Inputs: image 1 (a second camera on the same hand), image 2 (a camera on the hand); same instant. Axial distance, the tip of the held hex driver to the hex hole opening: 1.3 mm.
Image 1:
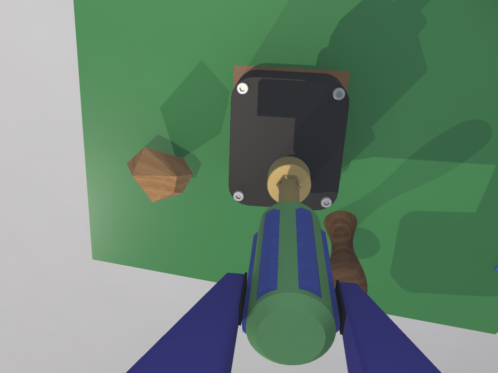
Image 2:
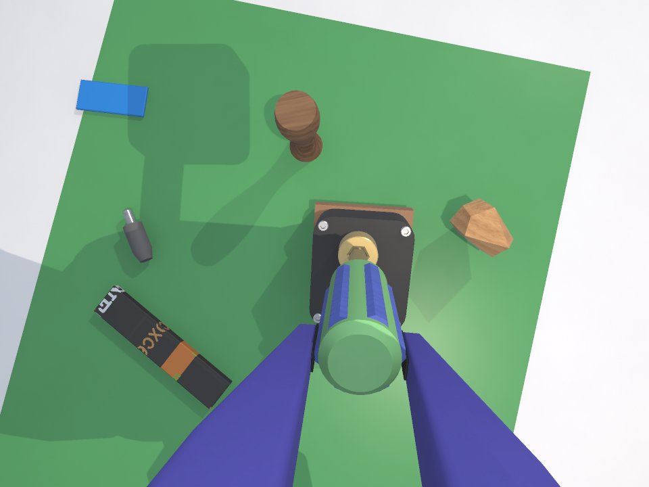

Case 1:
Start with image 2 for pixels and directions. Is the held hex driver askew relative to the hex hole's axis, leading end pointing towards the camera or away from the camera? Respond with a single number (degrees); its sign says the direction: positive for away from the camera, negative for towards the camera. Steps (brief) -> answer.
If it were straight, the held hex driver would be seen about 17° from end-on
It's seen about 16° from end-on
Its tail end leans 17 - 16 = 1° towards the camera, so its leading end points away from the camera
So: 1
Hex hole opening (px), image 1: (289, 185)
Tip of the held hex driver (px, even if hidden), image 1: (289, 186)
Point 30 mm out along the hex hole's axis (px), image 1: (288, 211)
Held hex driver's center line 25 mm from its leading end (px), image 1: (289, 208)
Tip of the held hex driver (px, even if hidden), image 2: (358, 256)
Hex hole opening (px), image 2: (358, 256)
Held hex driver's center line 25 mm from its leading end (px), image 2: (358, 271)
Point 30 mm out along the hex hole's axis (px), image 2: (358, 274)
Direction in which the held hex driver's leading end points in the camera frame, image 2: [0.08, -0.26, 0.96]
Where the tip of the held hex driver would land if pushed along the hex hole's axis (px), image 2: (358, 255)
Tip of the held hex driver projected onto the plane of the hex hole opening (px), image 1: (289, 185)
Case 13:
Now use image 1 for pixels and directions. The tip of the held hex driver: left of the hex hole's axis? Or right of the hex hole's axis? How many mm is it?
0.0 mm
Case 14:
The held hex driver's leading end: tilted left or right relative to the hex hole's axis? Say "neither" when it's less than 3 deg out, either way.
neither
